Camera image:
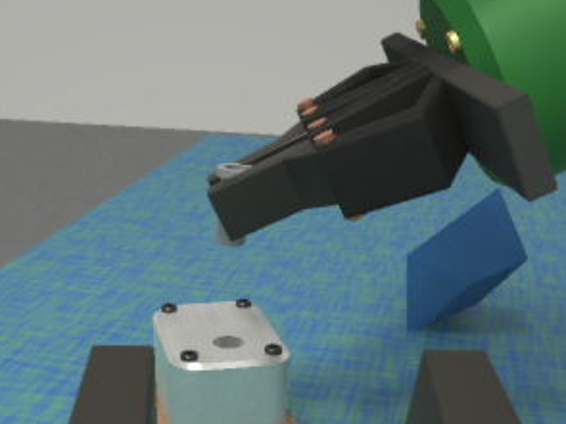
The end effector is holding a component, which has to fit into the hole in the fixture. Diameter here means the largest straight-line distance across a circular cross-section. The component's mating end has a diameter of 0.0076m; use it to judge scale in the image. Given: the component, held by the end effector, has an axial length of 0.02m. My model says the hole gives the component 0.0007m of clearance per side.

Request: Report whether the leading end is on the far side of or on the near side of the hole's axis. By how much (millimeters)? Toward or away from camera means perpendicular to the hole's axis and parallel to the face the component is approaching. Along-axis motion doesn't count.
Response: 0 mm
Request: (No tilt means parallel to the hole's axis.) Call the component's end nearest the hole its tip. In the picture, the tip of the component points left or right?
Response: left
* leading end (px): (230, 242)
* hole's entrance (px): (228, 342)
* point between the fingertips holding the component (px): (219, 208)
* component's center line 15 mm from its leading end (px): (235, 186)
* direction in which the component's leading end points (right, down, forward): [-0.06, 0.89, 0.44]
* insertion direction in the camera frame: [0.00, 0.89, 0.45]
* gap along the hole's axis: 29 mm
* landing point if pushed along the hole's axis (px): (228, 342)
